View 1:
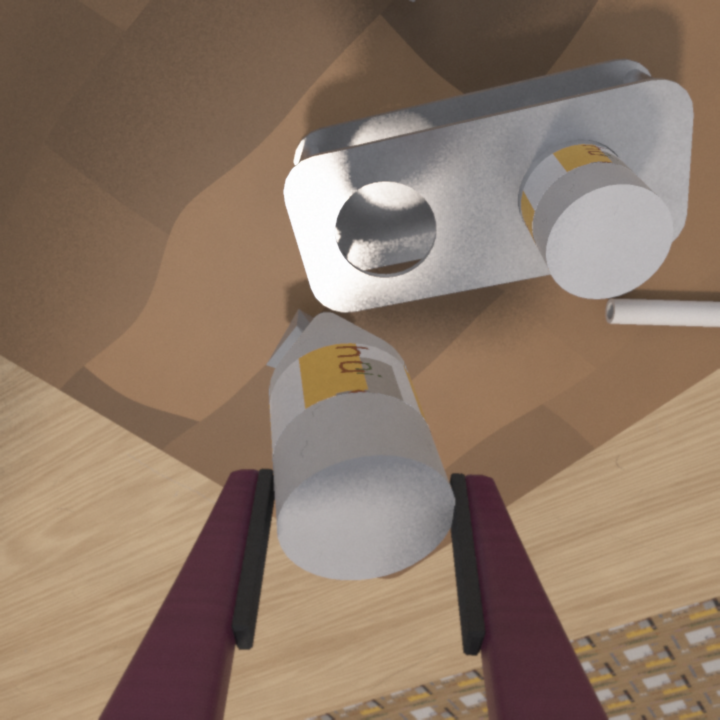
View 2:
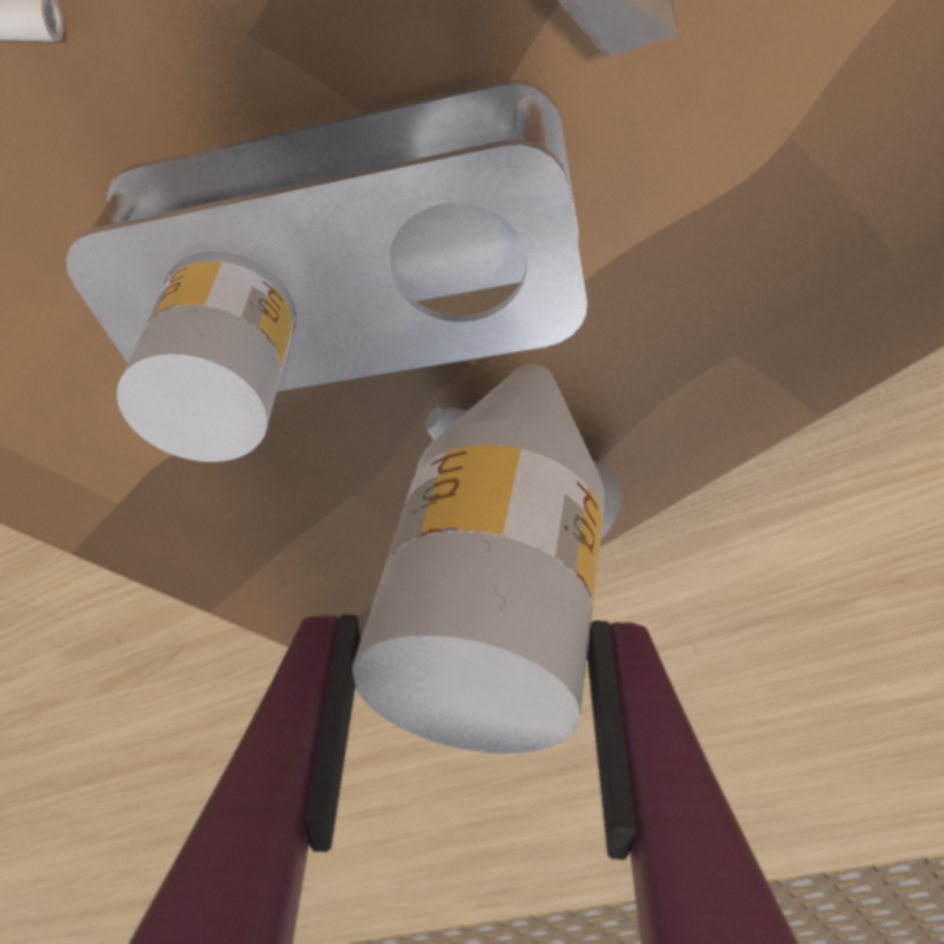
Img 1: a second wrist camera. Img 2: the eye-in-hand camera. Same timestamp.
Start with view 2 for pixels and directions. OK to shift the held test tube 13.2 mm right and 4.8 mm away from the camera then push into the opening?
No. That move goes the wrong way. Tilt the held test tube's tail end 10° right, pivoting on its tip. Move the held test tube 13.2 mm left and 4.8 mm away from the camera. Then push it straight in.
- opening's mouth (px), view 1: (385, 232)
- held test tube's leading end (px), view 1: (326, 325)
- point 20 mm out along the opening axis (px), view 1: (386, 266)
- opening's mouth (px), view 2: (457, 265)
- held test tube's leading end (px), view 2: (533, 380)
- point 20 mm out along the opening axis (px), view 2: (454, 330)
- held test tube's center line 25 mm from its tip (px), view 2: (507, 500)
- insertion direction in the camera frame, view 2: [0.02, -0.73, 0.68]
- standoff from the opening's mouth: 38.6 mm
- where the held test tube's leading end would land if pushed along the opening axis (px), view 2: (527, 244)
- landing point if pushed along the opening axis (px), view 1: (335, 249)

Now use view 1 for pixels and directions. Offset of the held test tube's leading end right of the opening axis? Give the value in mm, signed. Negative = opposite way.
-12.9

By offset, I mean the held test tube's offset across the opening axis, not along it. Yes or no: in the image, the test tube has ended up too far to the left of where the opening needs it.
Yes

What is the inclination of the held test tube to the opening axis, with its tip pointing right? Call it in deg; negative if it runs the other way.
-10
